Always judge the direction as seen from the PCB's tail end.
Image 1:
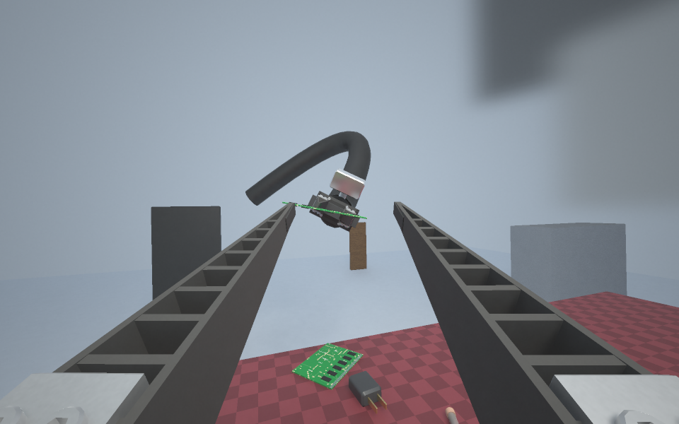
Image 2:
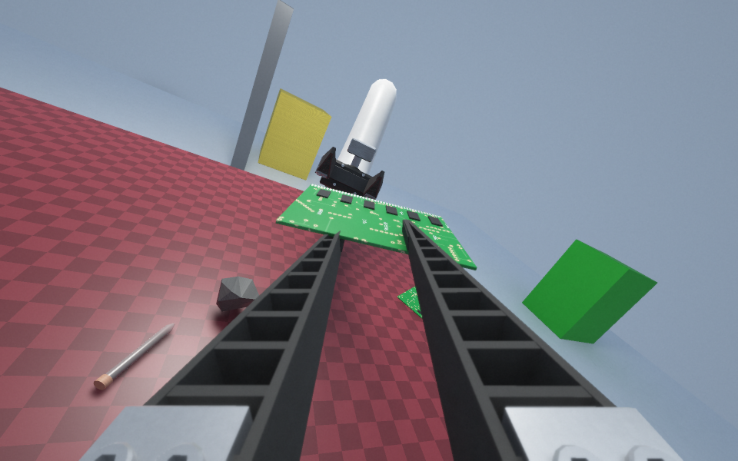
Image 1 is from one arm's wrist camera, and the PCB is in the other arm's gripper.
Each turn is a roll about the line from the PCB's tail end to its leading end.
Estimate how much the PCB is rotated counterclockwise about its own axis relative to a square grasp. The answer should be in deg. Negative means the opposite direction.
-15

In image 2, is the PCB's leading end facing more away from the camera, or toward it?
away

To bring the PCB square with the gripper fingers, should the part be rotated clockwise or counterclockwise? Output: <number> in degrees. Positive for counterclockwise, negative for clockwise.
15
